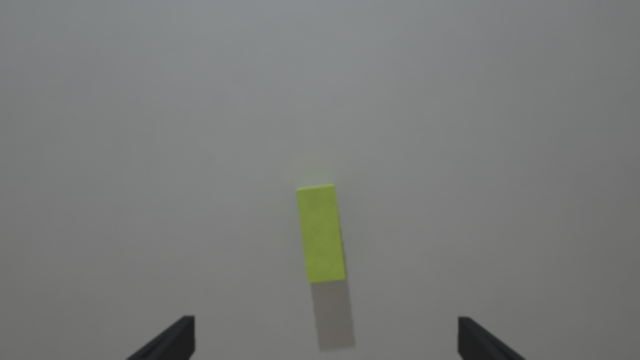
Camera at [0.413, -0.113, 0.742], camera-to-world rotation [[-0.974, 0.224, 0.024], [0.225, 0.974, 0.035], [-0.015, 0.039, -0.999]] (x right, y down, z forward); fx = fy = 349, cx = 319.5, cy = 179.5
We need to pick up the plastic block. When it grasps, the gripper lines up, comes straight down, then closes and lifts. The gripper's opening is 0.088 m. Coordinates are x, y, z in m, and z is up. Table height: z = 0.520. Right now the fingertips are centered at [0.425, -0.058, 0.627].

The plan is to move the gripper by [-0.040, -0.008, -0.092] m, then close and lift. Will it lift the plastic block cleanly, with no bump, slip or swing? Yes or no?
No

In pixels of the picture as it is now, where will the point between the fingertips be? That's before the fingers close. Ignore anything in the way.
[387, 231]

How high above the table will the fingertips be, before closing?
0.015 m

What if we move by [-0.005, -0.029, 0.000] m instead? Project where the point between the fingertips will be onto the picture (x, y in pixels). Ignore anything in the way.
[319, 247]

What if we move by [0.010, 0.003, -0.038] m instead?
[305, 304]
